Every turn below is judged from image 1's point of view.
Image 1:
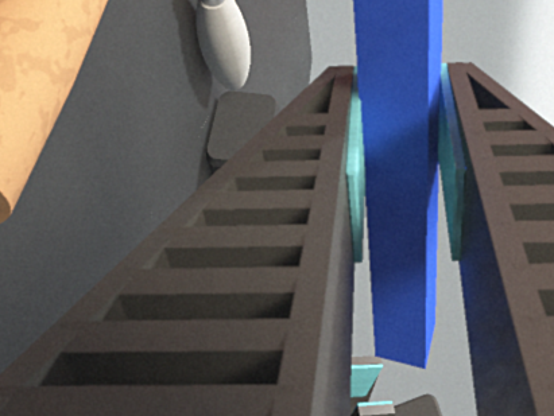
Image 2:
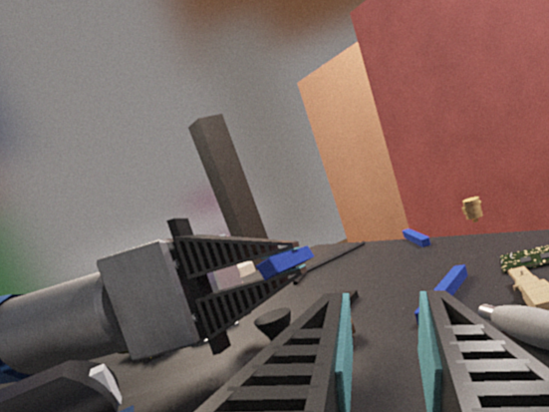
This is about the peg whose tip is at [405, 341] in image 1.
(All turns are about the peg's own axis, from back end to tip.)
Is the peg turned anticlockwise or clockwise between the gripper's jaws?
Clockwise
